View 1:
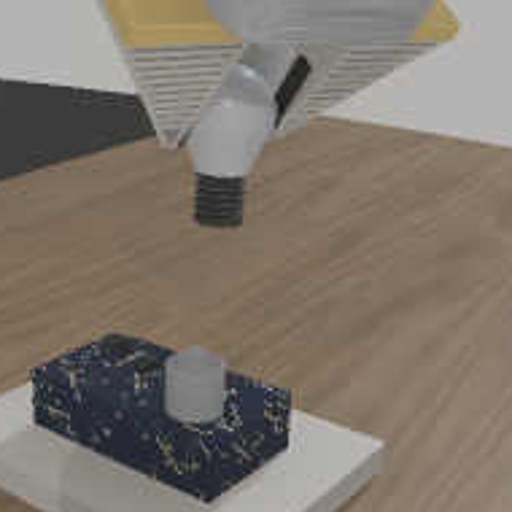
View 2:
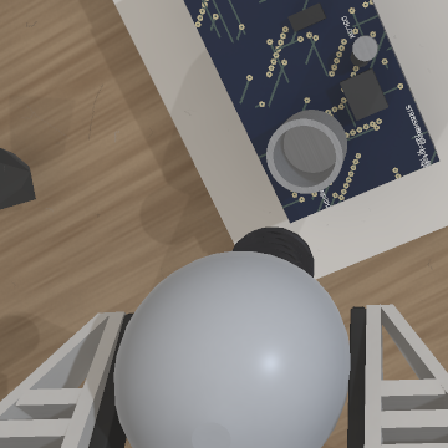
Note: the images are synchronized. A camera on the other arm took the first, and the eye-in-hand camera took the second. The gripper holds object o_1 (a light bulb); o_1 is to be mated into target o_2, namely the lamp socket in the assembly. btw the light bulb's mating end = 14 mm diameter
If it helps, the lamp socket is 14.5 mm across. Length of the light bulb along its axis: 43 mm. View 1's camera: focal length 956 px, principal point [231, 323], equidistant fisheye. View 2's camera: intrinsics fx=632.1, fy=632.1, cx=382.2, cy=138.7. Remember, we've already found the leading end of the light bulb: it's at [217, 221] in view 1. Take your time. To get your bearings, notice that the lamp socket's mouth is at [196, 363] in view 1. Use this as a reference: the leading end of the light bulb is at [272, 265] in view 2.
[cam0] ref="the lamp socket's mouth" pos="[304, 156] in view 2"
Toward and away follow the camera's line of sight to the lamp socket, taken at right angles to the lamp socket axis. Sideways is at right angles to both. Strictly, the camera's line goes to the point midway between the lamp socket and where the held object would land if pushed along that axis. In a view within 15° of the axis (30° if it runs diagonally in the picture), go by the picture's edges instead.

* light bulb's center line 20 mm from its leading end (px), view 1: [223, 149]
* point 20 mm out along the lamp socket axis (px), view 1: [197, 300]
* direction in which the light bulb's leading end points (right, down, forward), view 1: [-0.08, 0.93, 0.37]
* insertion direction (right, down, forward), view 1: [-0.04, 0.92, 0.39]
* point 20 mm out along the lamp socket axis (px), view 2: [290, 178]
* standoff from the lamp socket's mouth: 46 mm
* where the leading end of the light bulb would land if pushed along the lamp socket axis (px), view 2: [309, 190]
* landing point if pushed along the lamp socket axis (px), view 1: [212, 373]

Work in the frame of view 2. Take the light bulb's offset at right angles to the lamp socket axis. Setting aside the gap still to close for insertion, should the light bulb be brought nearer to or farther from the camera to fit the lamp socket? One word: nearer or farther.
nearer

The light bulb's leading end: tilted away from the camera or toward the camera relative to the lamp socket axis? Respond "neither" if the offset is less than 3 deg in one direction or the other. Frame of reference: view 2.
neither

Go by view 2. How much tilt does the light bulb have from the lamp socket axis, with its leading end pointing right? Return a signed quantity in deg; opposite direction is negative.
-2
